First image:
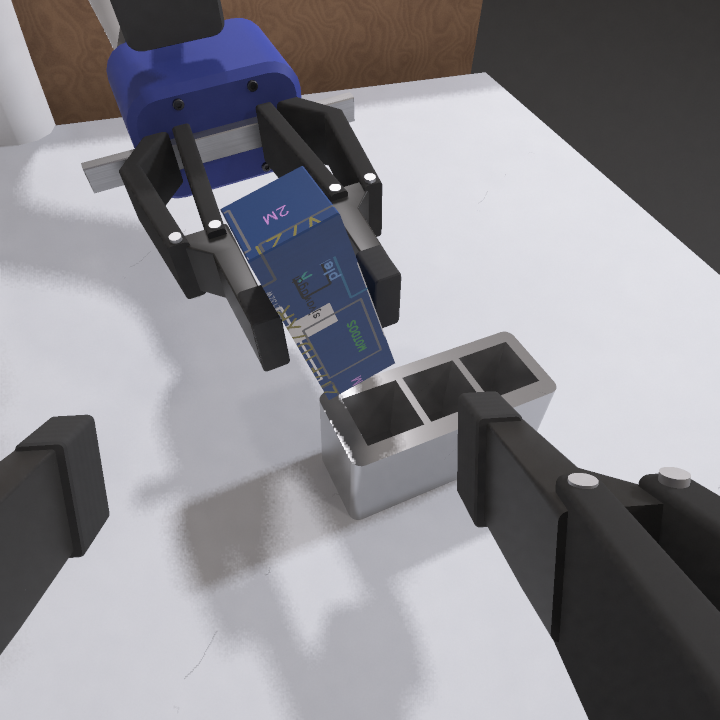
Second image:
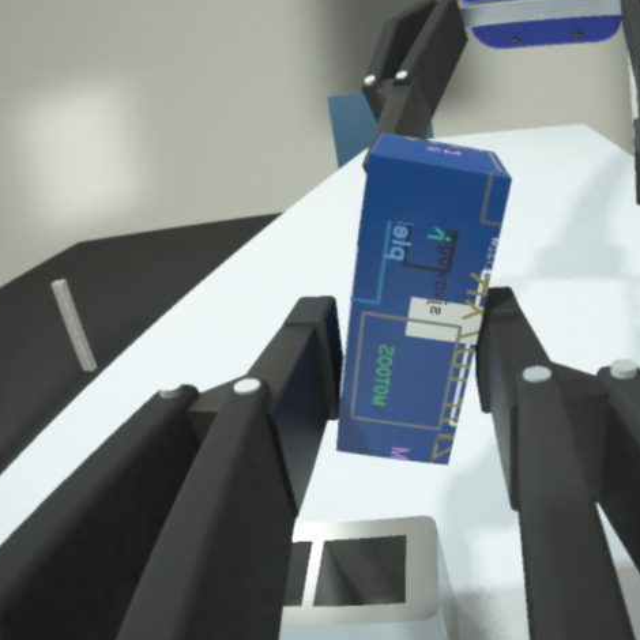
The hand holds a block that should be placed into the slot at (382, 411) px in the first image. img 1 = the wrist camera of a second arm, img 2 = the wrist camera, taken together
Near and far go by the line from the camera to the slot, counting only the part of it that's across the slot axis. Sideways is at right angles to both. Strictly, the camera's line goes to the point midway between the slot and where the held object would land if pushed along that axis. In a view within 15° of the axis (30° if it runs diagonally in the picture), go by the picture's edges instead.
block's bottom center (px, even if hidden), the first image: (347, 357)
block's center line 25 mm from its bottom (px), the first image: (328, 317)
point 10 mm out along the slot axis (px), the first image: (383, 398)
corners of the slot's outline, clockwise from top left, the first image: (341, 398), (395, 380), (424, 424), (367, 446)
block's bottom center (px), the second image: (394, 426)
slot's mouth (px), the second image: (361, 570)
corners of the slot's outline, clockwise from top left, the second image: (323, 540), (406, 534), (405, 603), (312, 606)
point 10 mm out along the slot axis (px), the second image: (353, 551)
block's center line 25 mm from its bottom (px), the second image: (406, 348)
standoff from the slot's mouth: 54.7 mm
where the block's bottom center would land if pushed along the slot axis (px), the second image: (426, 552)
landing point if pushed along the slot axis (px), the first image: (345, 435)

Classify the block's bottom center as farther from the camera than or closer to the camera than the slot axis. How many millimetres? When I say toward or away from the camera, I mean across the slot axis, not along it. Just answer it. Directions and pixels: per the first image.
15.2 mm closer

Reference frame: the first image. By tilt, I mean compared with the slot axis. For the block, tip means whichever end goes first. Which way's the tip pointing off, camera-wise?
Away from the camera.

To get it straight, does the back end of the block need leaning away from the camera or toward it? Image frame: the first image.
Away from the camera

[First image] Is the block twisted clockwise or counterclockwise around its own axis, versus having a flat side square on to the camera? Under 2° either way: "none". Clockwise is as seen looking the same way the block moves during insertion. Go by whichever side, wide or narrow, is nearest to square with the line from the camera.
counterclockwise
